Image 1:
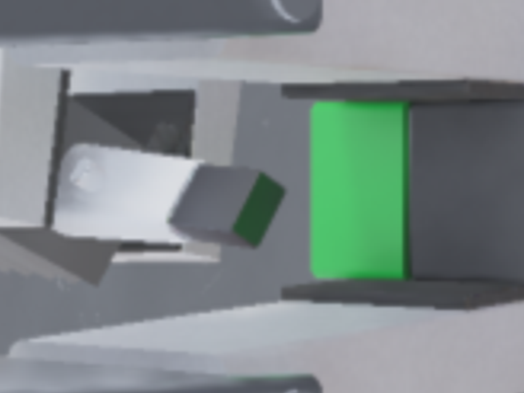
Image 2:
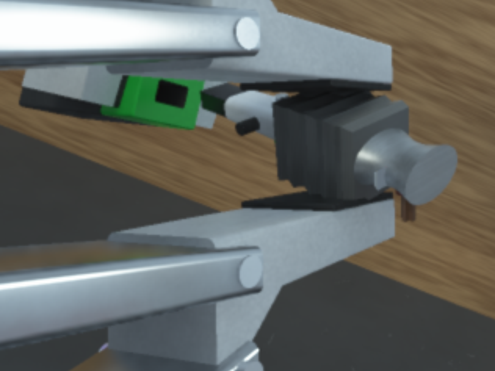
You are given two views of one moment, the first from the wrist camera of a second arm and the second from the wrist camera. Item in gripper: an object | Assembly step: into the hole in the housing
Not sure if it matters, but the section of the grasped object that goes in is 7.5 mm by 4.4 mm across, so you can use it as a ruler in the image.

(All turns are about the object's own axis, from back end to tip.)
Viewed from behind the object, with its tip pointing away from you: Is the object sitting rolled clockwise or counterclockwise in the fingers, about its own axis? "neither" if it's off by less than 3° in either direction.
counterclockwise

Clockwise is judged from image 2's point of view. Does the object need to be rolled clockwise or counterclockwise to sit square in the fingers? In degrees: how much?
clockwise, 18°

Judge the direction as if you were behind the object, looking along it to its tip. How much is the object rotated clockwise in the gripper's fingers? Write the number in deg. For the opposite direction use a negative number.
-18
